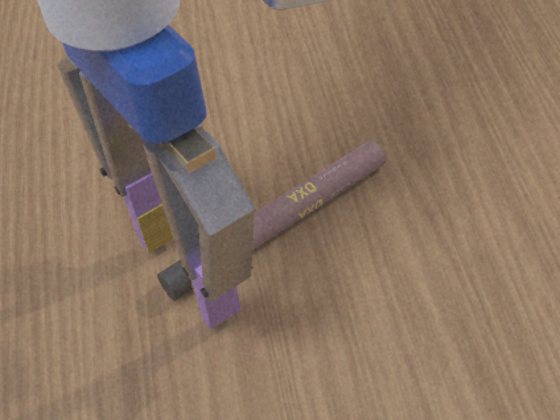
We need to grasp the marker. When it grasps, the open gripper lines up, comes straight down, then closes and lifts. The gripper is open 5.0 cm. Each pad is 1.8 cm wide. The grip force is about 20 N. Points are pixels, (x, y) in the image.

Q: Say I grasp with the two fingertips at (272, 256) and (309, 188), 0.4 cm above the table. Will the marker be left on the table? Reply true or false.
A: true
